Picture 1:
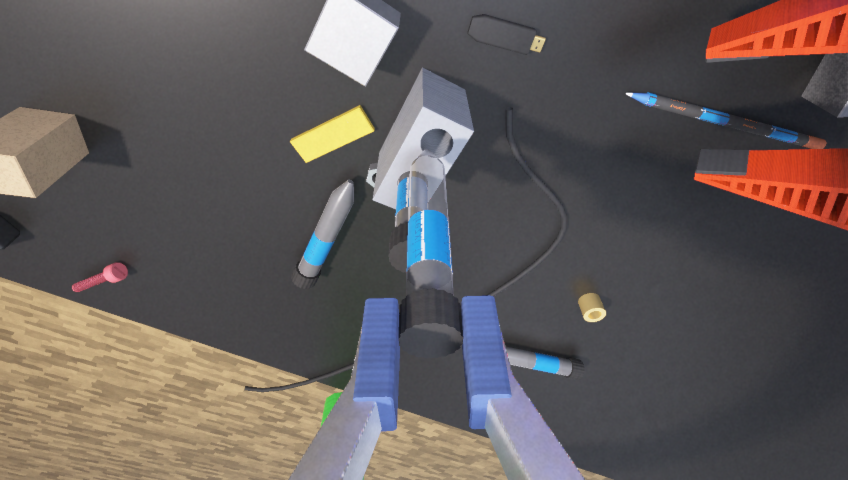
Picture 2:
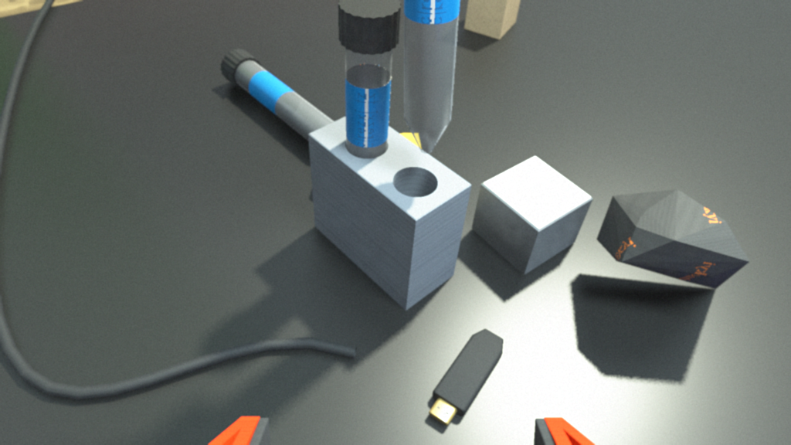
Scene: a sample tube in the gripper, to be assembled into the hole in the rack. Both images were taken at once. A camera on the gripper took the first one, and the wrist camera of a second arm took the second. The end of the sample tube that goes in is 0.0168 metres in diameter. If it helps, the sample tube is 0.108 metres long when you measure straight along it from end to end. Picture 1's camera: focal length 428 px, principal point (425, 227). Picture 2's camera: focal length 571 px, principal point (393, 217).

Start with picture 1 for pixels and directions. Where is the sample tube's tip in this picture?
(427, 152)
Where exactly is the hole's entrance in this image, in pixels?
(436, 143)
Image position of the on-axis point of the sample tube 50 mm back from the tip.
(428, 219)
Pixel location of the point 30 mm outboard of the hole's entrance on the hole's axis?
(438, 174)
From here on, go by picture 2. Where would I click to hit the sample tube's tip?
(426, 150)
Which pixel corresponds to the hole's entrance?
(415, 181)
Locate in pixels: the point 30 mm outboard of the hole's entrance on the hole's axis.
(422, 117)
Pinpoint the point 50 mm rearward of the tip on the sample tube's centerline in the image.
(431, 22)
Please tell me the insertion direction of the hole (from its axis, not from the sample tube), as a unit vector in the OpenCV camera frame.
[-0.05, 0.70, 0.72]
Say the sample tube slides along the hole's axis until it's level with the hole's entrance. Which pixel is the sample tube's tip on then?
(423, 174)
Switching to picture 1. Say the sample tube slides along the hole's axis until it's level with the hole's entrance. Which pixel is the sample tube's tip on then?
(426, 141)
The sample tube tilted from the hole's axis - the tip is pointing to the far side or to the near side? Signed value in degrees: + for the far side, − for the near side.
-4
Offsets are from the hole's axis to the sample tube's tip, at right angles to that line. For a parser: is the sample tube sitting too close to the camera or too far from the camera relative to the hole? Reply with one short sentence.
It is too close to the camera.
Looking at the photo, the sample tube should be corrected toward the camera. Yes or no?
No
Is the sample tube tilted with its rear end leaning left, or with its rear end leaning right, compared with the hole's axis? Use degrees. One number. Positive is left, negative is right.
0
